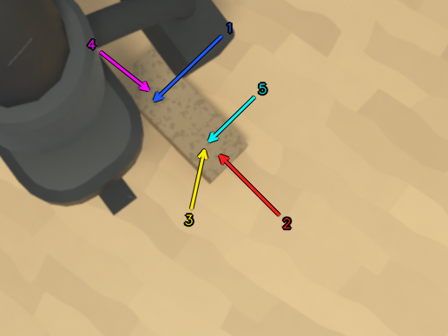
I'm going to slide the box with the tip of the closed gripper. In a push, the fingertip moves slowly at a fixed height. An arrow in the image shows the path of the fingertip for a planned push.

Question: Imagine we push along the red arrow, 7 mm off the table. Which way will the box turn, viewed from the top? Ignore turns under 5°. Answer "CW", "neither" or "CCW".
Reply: neither
